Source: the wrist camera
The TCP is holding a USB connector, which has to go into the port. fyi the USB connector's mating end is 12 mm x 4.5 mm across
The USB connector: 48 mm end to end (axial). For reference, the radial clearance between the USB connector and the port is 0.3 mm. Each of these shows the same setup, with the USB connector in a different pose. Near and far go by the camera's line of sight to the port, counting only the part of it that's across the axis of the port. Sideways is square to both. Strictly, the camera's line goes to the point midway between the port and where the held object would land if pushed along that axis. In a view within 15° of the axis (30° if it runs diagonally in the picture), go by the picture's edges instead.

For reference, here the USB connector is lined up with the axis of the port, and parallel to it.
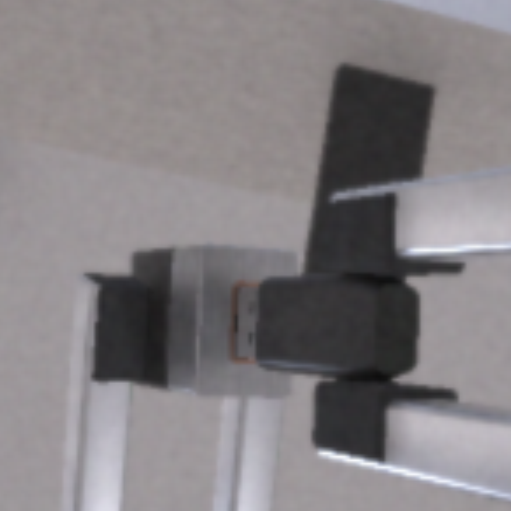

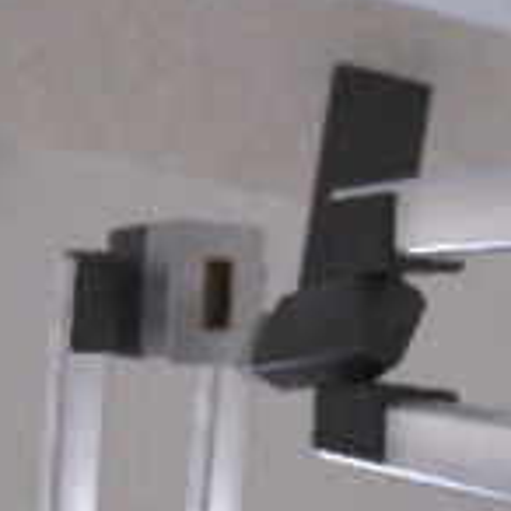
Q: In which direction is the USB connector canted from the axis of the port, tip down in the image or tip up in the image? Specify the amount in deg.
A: 7° down
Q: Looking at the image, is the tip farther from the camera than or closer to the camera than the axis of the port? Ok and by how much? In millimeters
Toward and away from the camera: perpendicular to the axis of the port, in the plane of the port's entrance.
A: 2.5 mm farther
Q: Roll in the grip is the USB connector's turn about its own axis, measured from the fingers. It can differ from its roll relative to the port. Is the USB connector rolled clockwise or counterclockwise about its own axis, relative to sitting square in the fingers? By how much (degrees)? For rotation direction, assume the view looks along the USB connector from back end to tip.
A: 27° clockwise
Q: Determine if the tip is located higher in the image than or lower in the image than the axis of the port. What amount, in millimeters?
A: 9.4 mm lower
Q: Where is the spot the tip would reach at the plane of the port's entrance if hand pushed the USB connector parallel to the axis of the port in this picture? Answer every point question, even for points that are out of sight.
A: [228, 345]

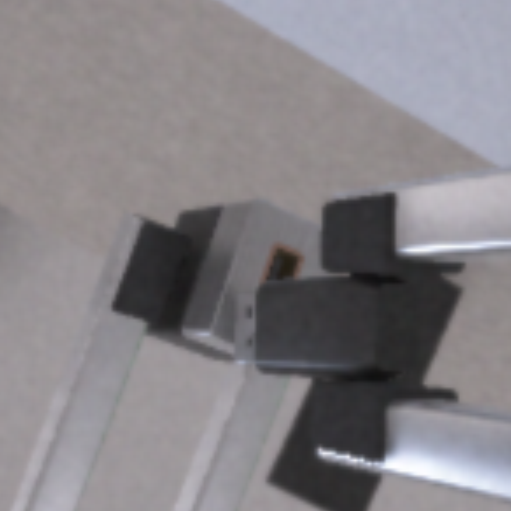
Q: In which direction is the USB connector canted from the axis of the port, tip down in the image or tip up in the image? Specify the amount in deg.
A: 1° down
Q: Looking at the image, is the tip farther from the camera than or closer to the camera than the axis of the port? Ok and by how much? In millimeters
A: 7.0 mm closer
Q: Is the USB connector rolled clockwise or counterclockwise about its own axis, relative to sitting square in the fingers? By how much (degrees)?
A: 0°
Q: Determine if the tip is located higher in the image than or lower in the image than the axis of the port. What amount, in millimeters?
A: 7.7 mm lower
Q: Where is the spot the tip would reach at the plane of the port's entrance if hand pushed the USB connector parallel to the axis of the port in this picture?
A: [241, 327]

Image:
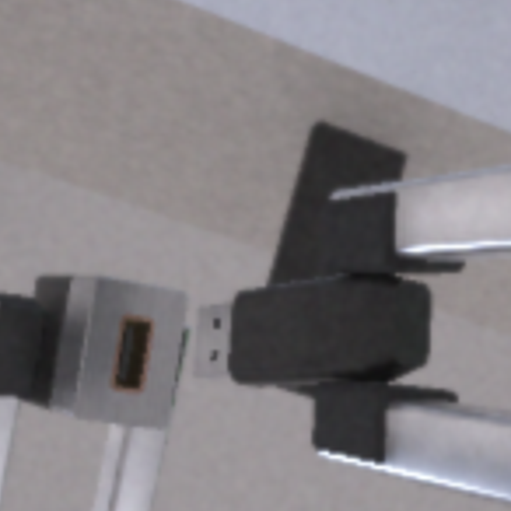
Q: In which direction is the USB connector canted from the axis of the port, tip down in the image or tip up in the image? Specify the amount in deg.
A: 8° down
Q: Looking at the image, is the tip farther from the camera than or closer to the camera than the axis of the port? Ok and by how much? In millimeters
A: 4.2 mm farther
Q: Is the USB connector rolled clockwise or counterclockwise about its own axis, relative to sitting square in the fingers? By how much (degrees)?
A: 7° clockwise
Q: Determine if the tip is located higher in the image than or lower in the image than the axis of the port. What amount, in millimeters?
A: 3.6 mm higher
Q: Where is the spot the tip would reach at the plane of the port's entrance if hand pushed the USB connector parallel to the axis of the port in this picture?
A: [156, 337]

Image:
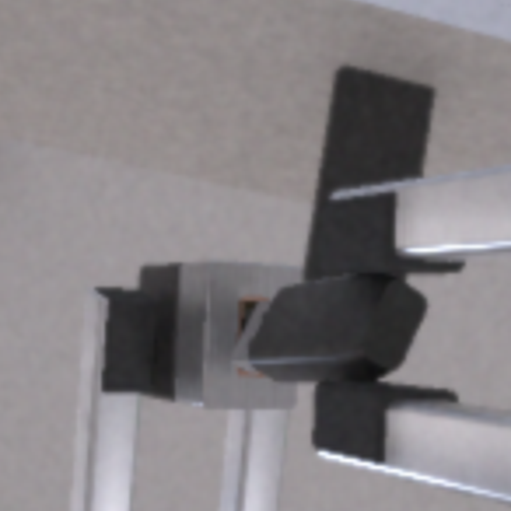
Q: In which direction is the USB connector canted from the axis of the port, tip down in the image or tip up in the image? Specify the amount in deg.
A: 4° down
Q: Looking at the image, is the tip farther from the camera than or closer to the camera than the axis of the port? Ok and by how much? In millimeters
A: 2.1 mm closer
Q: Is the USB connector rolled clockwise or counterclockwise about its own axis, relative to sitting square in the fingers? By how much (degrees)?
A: 27° clockwise
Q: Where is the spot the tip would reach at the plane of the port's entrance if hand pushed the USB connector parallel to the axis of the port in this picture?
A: [243, 336]

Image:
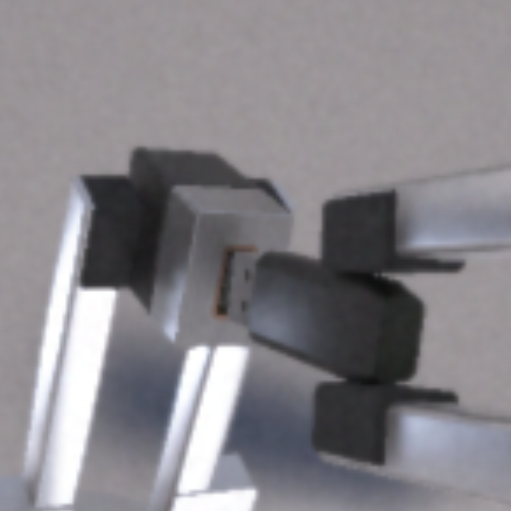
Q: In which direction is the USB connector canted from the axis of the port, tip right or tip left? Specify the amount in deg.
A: 13° left
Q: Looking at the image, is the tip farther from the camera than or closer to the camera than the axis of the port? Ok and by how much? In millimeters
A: 1.5 mm closer
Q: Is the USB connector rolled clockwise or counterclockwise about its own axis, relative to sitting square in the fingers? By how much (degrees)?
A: 1° counterclockwise
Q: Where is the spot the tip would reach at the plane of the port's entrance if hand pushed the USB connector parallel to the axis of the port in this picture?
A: [231, 276]

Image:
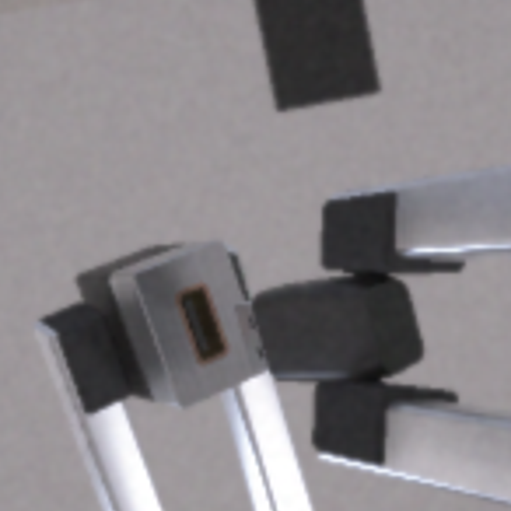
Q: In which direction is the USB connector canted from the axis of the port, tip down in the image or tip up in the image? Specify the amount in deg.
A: 3° down
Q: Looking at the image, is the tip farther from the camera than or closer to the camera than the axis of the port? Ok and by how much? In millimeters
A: 5.5 mm farther
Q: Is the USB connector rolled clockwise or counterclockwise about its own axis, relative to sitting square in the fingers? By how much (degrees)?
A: 18° counterclockwise
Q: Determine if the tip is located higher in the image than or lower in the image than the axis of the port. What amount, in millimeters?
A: 1.3 mm lower
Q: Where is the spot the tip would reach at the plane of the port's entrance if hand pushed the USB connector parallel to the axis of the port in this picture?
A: [230, 333]

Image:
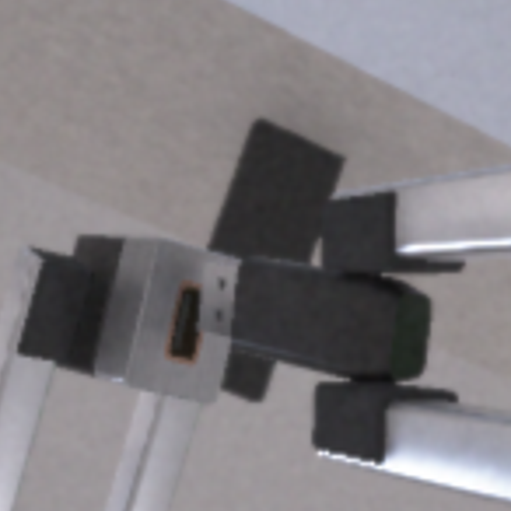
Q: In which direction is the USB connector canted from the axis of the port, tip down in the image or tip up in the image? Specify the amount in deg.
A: 3° up
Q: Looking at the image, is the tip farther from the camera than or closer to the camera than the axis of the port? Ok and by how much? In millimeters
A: 0.4 mm farther
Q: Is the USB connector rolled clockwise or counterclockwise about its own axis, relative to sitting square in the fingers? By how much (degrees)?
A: 1° counterclockwise
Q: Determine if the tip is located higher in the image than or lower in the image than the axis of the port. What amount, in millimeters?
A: 5.1 mm higher
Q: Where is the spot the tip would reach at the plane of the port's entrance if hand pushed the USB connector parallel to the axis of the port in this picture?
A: [194, 293]
